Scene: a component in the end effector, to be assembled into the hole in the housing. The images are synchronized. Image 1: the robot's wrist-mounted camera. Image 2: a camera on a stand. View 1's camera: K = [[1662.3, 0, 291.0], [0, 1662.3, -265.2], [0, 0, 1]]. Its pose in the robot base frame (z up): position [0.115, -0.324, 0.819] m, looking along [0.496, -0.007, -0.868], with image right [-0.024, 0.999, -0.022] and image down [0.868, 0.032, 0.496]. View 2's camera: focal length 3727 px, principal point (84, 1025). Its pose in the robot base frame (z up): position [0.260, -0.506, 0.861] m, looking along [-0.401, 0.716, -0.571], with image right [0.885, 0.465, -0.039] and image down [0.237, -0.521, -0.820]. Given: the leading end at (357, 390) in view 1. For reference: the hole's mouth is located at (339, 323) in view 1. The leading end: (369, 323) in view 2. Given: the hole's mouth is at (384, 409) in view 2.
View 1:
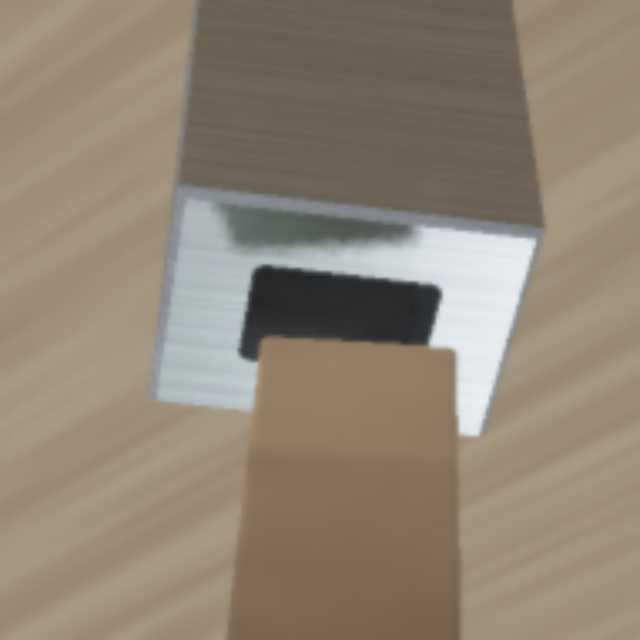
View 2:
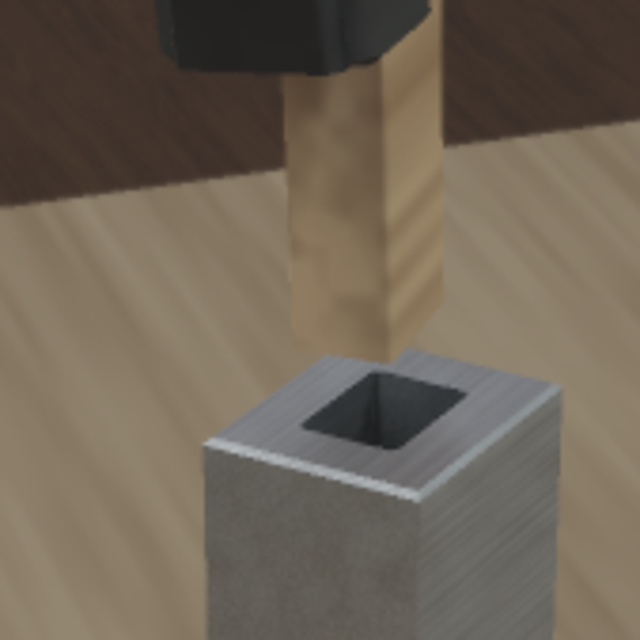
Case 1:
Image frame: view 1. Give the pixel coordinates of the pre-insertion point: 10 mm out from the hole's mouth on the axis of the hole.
(339, 512)
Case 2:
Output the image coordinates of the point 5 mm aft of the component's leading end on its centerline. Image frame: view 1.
(352, 489)
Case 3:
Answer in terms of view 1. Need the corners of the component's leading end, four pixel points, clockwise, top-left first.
(260, 336), (457, 347), (452, 443), (262, 432)
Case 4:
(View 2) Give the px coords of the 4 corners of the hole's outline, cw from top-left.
(296, 427), (374, 369), (471, 393), (394, 452)
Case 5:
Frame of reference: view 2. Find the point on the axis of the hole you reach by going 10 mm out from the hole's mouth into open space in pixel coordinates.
(385, 250)
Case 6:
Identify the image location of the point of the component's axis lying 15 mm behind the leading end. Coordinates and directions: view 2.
(362, 80)
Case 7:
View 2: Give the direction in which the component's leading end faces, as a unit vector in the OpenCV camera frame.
[0.07, 0.79, 0.61]
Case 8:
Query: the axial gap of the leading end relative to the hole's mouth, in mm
5 mm
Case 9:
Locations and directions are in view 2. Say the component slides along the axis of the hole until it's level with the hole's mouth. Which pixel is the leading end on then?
(368, 400)
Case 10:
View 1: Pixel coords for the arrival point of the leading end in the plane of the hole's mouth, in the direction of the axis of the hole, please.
(356, 303)
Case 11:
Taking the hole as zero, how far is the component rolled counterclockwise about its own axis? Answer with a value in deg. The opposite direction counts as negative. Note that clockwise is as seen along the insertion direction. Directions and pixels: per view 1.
8
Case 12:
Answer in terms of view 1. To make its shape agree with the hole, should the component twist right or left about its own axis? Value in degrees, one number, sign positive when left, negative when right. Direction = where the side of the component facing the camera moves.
-8
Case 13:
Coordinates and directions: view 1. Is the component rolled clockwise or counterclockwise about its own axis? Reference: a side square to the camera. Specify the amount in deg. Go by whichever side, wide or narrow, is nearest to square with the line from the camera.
counterclockwise, 1 deg
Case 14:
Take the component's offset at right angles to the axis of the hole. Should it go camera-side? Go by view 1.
No.
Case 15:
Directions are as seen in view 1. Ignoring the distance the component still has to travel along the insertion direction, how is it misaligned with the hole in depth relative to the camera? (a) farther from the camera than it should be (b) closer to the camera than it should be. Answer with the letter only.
b
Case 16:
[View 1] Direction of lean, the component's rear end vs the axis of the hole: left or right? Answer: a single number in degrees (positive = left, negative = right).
3
